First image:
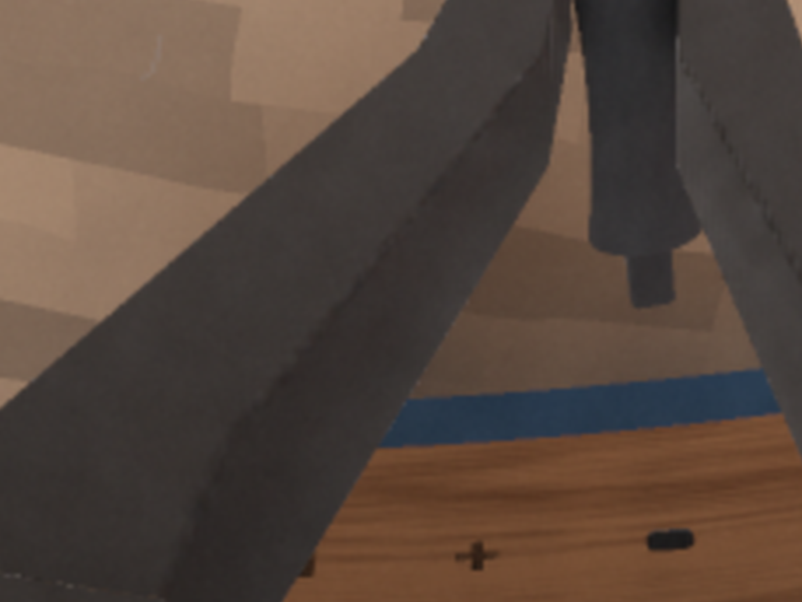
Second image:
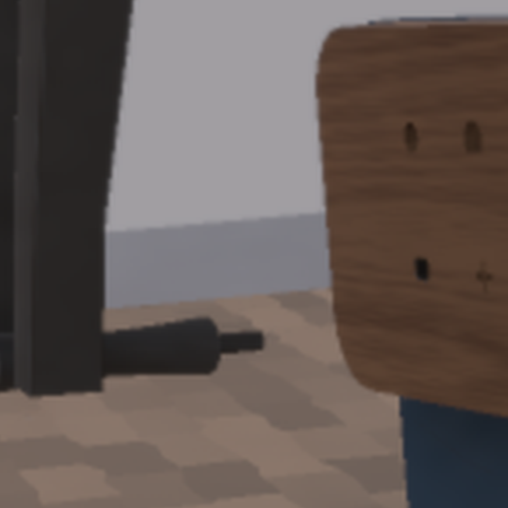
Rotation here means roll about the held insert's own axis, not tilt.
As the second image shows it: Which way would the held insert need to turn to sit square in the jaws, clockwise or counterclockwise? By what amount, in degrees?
clockwise, 15 degrees
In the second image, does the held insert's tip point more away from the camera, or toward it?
away
